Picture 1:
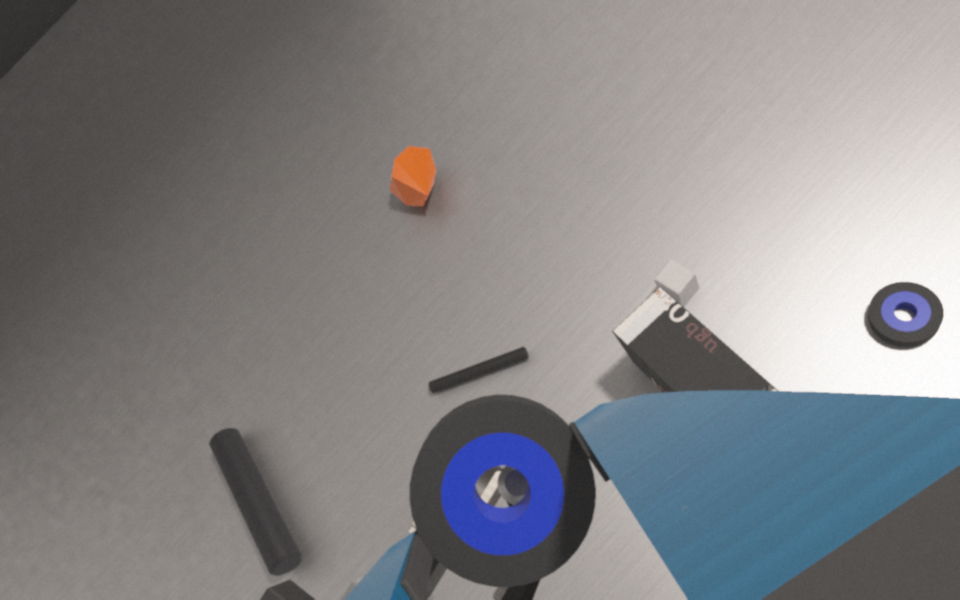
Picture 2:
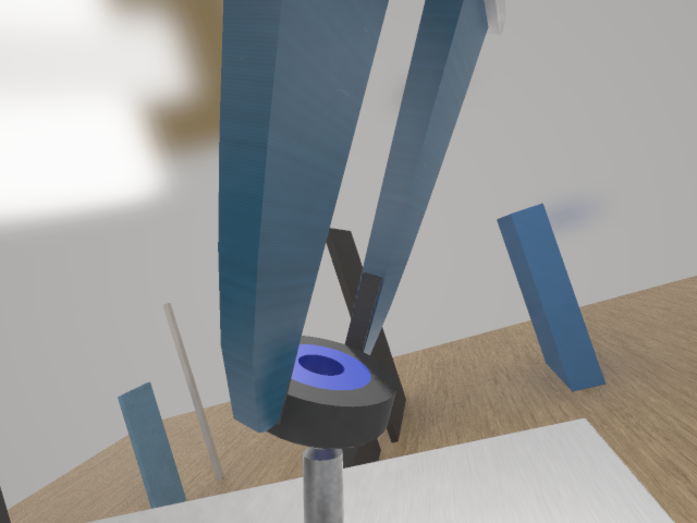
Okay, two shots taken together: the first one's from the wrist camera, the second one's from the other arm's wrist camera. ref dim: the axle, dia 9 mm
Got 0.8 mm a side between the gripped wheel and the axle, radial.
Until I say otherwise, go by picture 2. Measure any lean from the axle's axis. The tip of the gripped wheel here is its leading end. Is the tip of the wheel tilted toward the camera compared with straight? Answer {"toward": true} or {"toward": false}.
{"toward": false}
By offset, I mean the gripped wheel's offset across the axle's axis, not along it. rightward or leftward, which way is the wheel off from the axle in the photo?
leftward
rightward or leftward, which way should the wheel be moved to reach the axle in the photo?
rightward
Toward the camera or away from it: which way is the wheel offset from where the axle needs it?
Toward
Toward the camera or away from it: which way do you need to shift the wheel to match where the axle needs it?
Away
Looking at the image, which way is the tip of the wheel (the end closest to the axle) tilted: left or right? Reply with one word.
left
